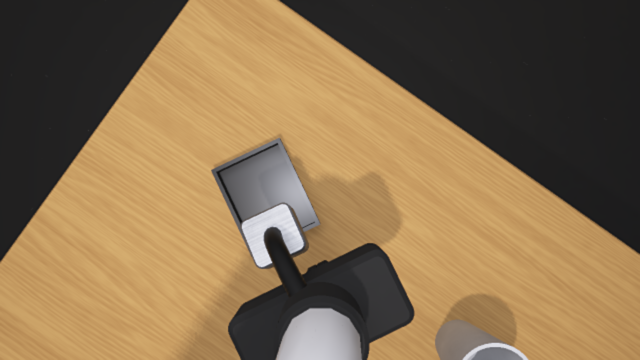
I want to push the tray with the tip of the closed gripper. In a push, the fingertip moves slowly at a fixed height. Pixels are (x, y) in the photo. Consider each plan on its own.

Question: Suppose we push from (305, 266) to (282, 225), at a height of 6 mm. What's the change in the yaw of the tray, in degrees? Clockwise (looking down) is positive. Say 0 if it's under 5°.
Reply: 0

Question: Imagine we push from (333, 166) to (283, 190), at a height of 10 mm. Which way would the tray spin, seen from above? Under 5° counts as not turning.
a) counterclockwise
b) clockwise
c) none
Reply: c

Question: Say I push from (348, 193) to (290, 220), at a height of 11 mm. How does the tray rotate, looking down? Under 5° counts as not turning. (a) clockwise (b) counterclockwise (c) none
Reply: a

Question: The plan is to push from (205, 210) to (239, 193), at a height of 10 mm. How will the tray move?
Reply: It slides, and turns clockwise by about 10° (seen from above).

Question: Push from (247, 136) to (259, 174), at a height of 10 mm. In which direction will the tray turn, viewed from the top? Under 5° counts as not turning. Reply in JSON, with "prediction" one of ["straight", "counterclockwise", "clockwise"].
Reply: {"prediction": "straight"}
